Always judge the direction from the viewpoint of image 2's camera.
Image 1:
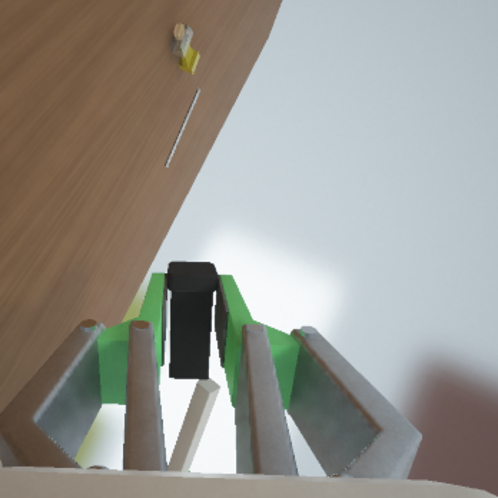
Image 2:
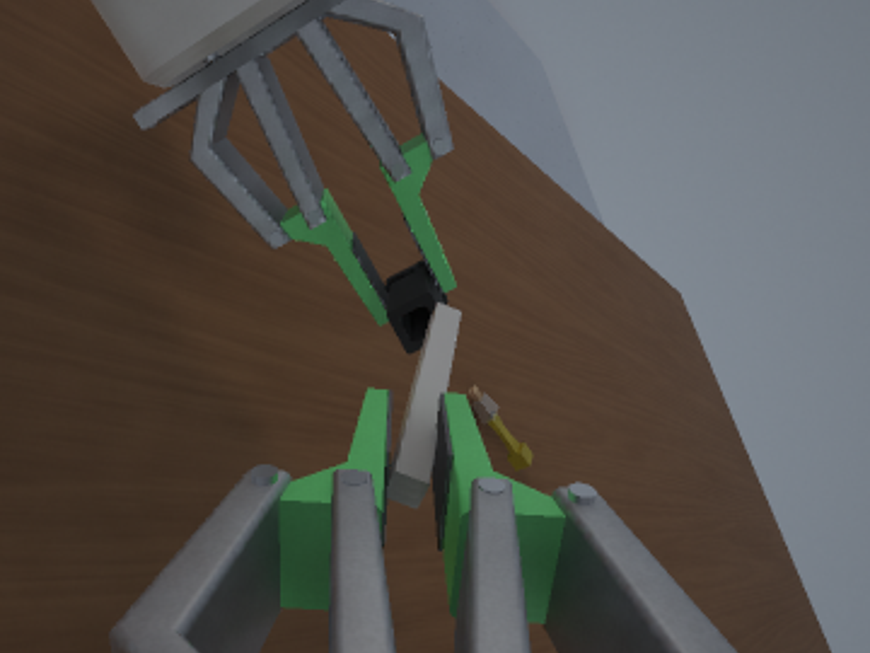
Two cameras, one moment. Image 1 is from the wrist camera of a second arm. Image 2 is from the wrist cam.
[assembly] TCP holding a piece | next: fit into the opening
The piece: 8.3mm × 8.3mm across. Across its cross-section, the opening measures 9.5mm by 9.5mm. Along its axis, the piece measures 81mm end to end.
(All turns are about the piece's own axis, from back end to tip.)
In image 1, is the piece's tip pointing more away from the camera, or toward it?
toward
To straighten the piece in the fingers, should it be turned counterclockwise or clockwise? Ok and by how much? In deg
counterclockwise, 16°
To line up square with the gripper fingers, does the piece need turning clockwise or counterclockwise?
counterclockwise
